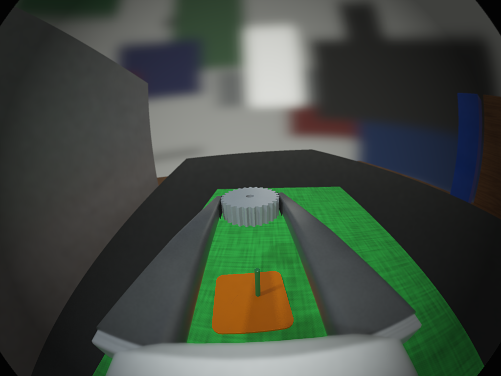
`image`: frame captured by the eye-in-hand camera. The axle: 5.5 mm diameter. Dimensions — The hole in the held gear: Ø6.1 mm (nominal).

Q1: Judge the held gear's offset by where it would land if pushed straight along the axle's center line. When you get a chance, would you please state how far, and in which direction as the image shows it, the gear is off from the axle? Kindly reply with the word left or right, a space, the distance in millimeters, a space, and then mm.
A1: left 3.3 mm
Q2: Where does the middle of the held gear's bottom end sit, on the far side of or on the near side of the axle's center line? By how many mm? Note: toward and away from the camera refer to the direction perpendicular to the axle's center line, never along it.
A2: 0.1 mm to the near side
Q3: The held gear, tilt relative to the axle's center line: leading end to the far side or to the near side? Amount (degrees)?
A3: 0 deg
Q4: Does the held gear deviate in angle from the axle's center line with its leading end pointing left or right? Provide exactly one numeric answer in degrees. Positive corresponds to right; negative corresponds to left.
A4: 0
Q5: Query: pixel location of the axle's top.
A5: (257, 269)
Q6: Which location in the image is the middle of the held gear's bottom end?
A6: (250, 212)
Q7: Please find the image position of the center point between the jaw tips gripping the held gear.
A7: (250, 199)
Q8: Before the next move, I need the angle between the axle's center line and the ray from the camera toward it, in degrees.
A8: 46
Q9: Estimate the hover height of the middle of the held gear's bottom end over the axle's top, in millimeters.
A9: 60.3
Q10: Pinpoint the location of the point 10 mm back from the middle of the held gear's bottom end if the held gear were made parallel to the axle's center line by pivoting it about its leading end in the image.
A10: (250, 200)
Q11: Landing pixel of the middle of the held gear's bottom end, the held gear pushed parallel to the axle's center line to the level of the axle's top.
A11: (253, 269)
